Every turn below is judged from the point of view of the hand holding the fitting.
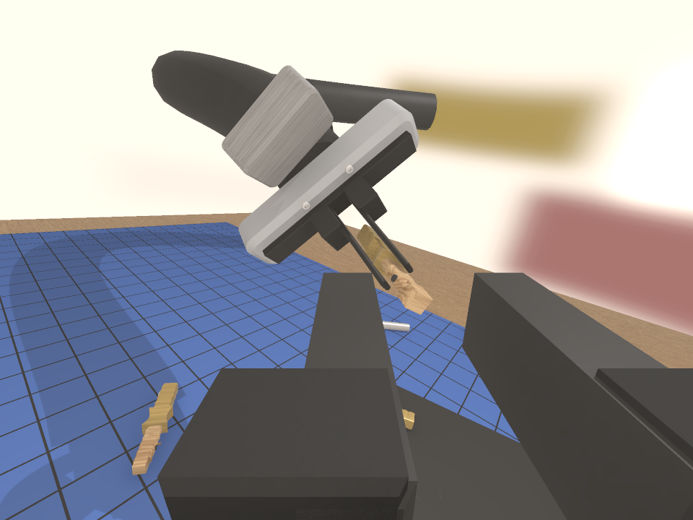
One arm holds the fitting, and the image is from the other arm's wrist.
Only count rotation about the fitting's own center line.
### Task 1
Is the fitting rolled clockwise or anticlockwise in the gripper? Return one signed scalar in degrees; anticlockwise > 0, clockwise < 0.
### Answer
-20
